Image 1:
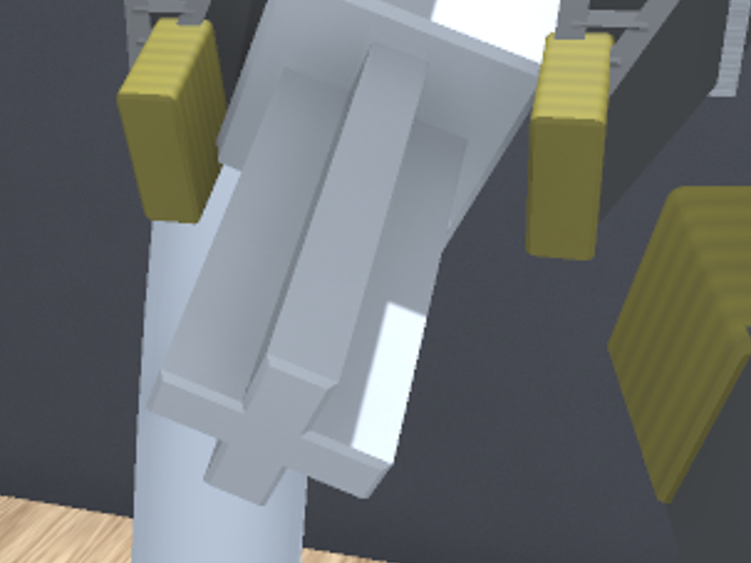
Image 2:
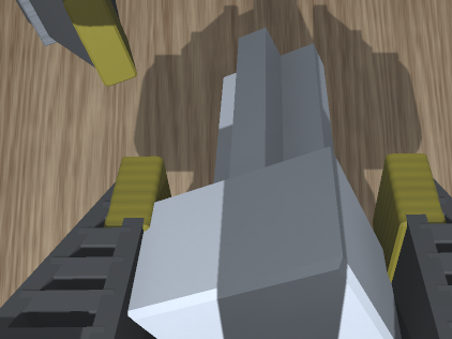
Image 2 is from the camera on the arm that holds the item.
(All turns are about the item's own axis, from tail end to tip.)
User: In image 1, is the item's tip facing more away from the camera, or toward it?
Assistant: toward

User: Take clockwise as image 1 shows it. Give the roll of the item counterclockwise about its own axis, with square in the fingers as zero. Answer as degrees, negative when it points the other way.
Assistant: -24

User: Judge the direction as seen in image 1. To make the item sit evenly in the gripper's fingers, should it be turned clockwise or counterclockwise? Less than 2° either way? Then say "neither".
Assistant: counterclockwise

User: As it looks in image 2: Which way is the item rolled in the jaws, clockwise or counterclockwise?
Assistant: counterclockwise

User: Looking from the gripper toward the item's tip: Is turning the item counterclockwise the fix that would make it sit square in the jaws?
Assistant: no

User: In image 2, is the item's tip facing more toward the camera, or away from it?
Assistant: away
